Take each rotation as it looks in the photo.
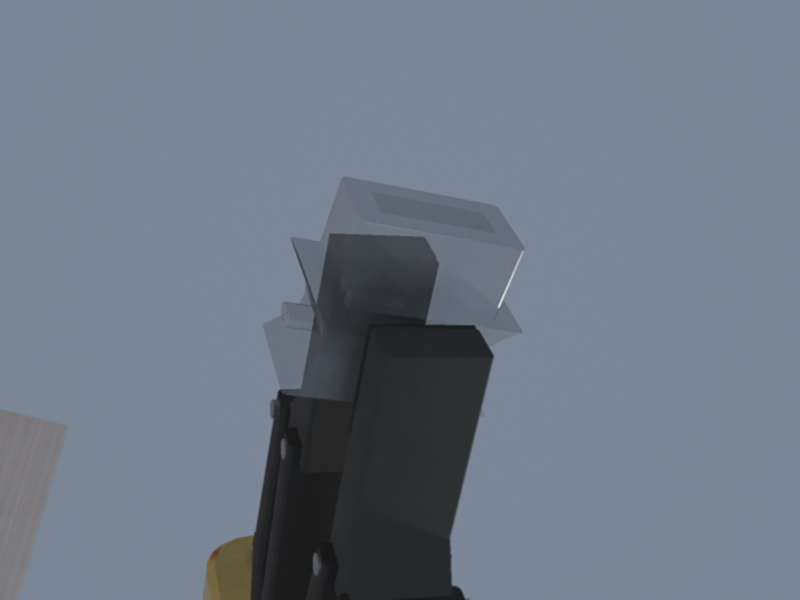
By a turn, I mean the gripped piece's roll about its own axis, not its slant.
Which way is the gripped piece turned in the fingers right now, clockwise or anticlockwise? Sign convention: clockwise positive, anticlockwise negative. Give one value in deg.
0

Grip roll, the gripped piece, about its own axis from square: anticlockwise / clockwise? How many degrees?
0°
